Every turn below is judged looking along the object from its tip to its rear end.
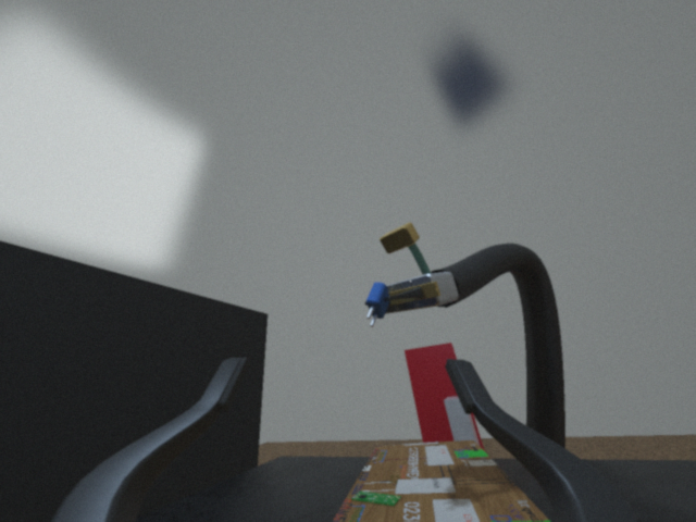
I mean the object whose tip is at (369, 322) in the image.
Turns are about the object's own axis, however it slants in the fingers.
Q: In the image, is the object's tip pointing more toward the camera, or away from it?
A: Toward
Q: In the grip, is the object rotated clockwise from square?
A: Yes
